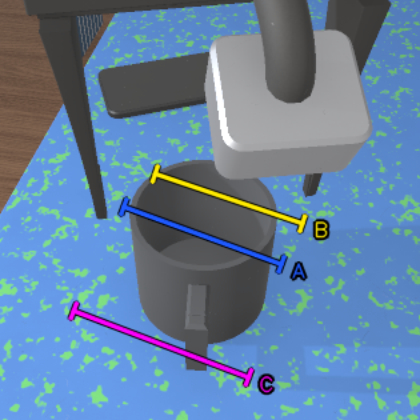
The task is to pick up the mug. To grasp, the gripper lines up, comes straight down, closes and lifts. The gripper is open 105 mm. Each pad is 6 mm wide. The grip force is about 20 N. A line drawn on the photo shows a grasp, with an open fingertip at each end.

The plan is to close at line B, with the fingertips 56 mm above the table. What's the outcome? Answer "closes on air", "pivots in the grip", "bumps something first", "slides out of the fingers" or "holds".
slides out of the fingers
